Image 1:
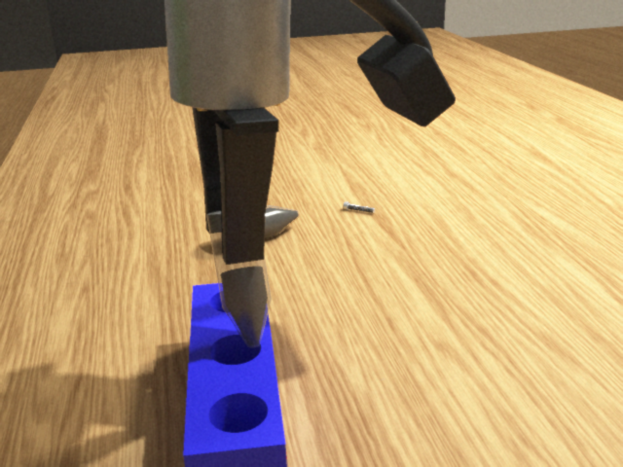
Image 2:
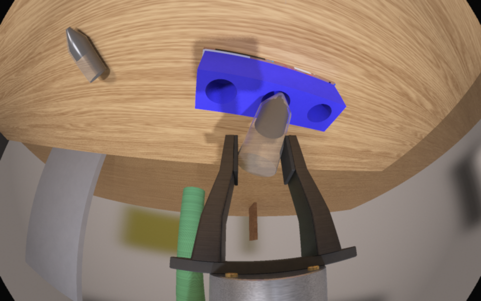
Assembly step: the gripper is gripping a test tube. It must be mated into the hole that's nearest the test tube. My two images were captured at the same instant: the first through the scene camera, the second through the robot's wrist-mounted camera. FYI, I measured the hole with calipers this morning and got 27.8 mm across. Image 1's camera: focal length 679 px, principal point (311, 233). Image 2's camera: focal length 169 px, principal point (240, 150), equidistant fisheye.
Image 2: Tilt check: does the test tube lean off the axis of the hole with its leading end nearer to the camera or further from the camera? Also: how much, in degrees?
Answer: 7 deg further
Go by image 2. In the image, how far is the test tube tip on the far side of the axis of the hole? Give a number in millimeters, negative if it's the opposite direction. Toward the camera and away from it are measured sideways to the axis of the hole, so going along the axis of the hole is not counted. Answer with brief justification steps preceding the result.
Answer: Image 2: leading end at (280, 95), hole at (275, 102)
Image 1: leading end at (253, 345), hole at (235, 349)
Let g be the gap along the axis, d the offset away from image 2's camera, and s the offset to the right in image 2
s ≈ 5.8 mm
In image 2 it looks -5.3 mm out along the axis: 0.67 g + 0.74 d - 0.02 s = -5.3
In image 1 it looks 0.6 mm out along the axis: 0.82 g - 0.29 d - 0.49 s = 0.6
Solving: g = 1.3 mm, d = -8.2 mm
So: -8.2
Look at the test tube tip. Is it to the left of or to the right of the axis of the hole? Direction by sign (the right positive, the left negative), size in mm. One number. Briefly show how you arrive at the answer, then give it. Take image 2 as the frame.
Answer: Leading end at (280, 95), hole at (275, 102)
Gap along the axis ≈ 1.3 mm
Pushed straight in, it lands at (280, 94)
Its miss has a component of 6.3 px to the right
Scale that way ≈ 1.09 px/mm
Offset = 6.3 / 1.09 = 5.8 mm
So: 5.8
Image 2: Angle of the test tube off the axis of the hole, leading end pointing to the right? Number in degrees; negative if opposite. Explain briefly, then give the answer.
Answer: Leading end at (280, 95)
50 mm back along its center line: (266, 137)
If it were straight, that would be at (291, 141)
The difference has a component of 23.7 px to the left
At about 1.43 px/mm, that's 23.7 / 1.43 = 16.6 mm
Its tail end leans asin(16.6 / 50) = 19° that way, so its leading end points to the right
So: 19
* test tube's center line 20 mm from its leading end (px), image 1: (248, 309)
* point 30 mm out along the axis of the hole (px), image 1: (230, 301)
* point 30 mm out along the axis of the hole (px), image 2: (280, 126)
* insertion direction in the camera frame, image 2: [0.00, -0.84, 0.54]
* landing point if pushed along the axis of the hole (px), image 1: (254, 347)
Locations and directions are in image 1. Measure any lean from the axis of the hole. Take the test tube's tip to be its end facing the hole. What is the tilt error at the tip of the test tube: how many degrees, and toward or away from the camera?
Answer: 20° toward the camera
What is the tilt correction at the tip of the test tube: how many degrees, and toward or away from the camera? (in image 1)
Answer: 20° away from the camera
